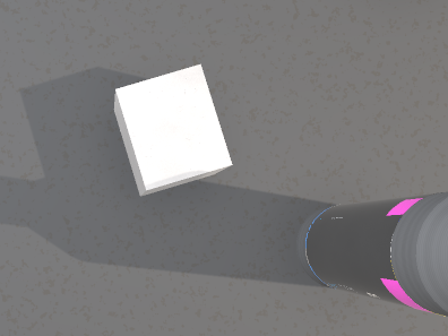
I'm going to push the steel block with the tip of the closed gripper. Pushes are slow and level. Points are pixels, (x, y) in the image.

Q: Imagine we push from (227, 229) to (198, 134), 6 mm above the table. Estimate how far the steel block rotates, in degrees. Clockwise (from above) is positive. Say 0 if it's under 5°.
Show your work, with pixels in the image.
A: In the image, it goes mostly up.
The center of mass is at (168, 135). Projected to the push's height, it's at (164, 140).
The push's line passes right of the center of mass.
Pushing up, right of the center of mass, turns it counterclockwise.
Answer: -35
